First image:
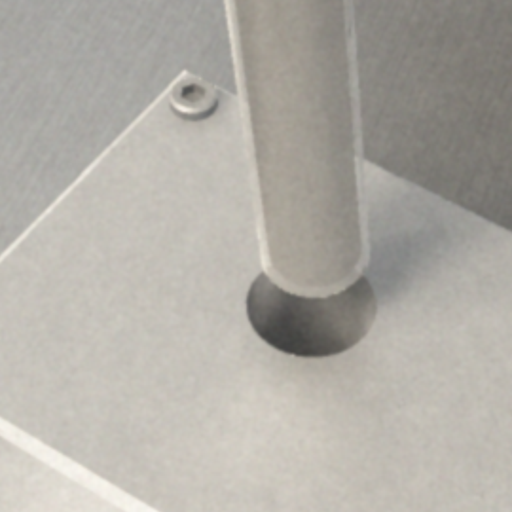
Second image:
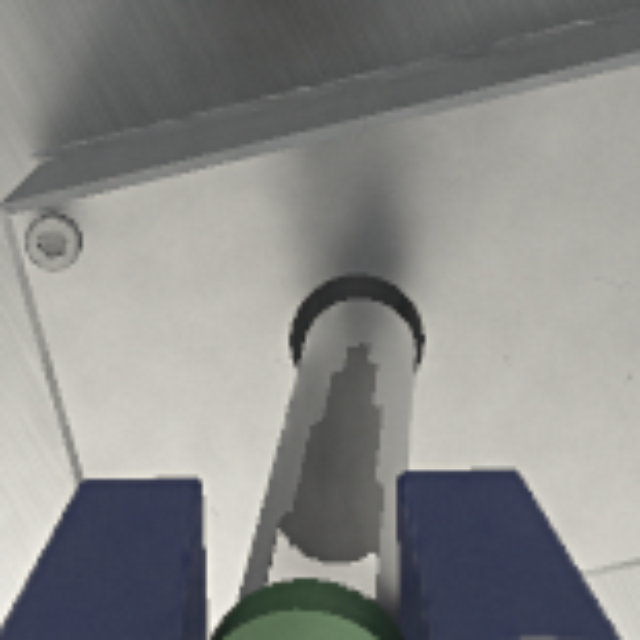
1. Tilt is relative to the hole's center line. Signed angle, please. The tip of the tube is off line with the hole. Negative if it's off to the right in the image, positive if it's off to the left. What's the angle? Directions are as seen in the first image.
-5.5°
